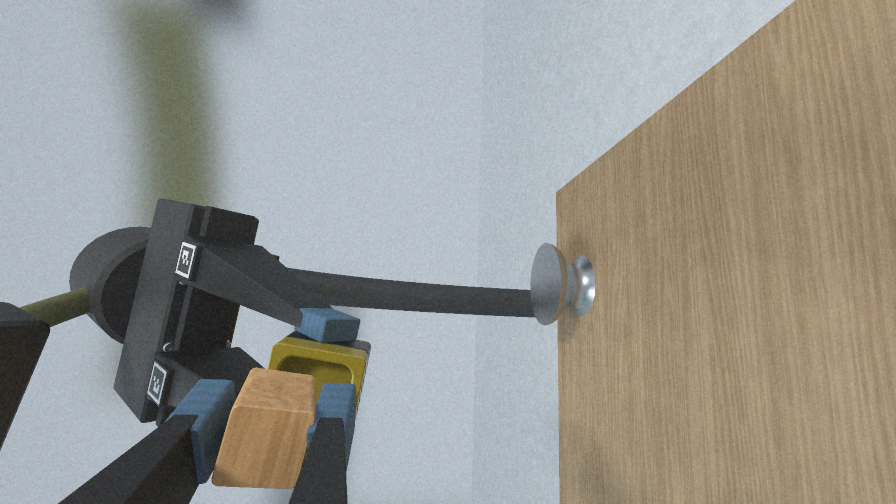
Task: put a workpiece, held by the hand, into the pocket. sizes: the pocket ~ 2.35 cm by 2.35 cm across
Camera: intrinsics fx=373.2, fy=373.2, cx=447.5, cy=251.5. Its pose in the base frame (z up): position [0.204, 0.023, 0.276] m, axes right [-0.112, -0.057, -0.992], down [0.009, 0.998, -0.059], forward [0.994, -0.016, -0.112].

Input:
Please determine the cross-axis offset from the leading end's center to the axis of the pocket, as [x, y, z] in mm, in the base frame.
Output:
[0.1, 3.5, -6.6]
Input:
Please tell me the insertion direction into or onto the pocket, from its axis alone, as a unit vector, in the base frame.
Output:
[1.00, 0.00, 0.01]
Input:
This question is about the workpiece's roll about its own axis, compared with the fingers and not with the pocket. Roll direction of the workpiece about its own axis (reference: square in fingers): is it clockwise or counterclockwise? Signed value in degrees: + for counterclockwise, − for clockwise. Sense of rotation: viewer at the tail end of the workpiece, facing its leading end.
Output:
-11
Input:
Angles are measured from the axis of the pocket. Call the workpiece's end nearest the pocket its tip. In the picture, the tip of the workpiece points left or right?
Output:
left
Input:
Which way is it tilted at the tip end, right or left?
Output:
left
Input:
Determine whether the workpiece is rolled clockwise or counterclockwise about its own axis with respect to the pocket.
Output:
clockwise
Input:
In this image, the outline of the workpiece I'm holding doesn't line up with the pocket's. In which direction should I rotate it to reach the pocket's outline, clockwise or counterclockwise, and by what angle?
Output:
Counterclockwise, 3°.
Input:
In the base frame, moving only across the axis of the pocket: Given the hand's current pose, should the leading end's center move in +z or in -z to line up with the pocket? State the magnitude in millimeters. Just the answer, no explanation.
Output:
-z, 6.6 mm
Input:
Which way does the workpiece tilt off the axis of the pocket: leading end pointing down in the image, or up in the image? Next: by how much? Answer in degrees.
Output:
up, 2°
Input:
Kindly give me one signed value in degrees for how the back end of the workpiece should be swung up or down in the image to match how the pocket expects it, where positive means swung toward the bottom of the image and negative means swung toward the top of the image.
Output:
-2°
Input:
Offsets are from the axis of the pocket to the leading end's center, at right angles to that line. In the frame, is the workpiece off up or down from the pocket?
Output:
up
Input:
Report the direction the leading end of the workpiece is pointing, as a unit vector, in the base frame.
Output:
[0.97, -0.02, 0.23]
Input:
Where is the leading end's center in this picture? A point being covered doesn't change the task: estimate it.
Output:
[276, 401]
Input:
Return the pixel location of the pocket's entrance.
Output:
[310, 396]
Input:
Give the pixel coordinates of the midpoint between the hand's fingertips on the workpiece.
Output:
[280, 405]
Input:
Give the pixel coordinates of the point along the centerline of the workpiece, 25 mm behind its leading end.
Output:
[265, 446]
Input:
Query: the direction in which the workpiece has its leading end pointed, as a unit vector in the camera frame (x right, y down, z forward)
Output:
[-0.34, -0.03, 0.94]
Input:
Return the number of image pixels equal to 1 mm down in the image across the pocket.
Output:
3.0
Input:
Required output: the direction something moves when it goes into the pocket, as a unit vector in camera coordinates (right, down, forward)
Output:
[-0.12, 0.01, 0.99]
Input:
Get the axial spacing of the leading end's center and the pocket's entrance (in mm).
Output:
14.0 mm
